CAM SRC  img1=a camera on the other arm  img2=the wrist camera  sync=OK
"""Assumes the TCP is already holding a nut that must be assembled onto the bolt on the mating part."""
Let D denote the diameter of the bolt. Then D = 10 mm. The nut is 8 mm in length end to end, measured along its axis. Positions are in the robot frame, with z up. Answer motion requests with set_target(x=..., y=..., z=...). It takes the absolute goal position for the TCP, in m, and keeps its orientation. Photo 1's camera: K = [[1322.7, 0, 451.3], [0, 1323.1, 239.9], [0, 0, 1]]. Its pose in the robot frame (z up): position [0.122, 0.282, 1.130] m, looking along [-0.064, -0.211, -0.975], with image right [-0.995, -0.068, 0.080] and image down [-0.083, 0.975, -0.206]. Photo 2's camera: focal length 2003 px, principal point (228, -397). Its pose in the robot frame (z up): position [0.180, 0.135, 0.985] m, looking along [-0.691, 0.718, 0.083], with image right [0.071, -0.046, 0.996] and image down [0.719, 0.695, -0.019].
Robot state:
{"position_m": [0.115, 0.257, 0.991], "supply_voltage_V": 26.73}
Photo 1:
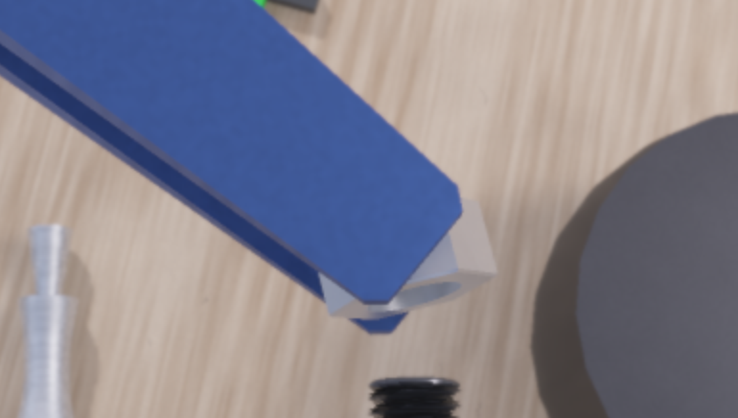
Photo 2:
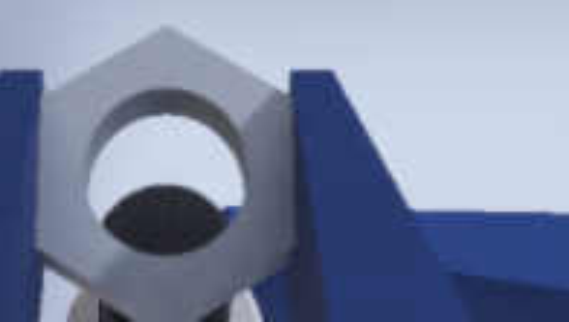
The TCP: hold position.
set_target(x=0.115, y=0.257, z=0.991)

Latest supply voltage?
26.73 V
